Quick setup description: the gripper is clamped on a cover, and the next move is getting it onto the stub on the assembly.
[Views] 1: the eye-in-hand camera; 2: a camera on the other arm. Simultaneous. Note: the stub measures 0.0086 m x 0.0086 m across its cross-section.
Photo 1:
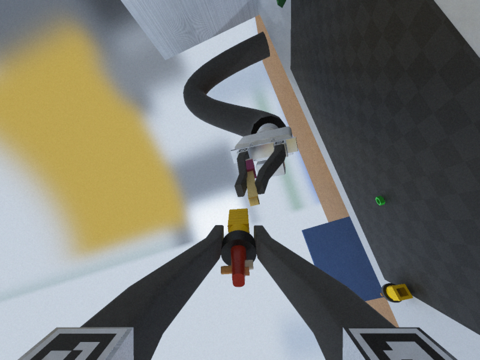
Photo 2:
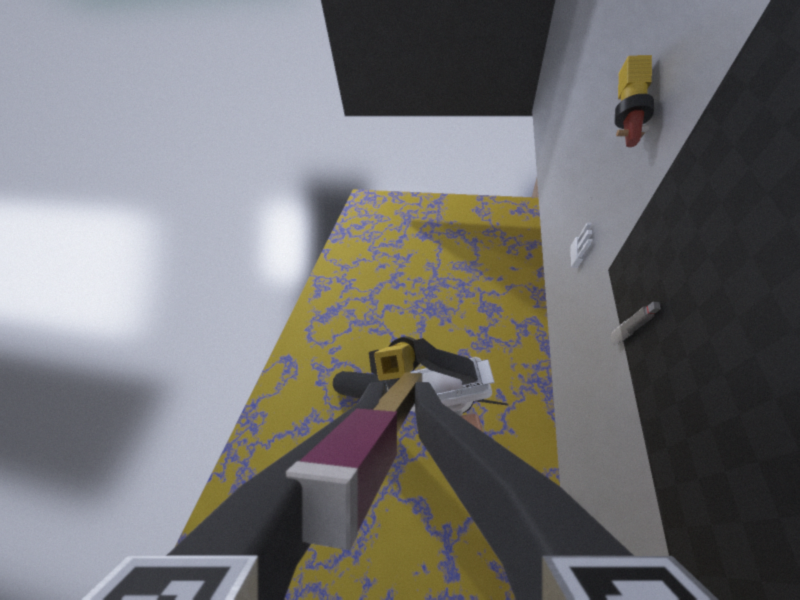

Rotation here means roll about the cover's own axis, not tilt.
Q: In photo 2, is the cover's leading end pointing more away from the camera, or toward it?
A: Toward
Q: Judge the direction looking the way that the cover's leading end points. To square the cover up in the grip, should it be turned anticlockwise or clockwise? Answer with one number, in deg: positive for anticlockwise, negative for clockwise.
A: -4.8
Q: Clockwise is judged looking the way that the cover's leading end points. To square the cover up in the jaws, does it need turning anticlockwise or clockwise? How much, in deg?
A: 4.8 deg clockwise
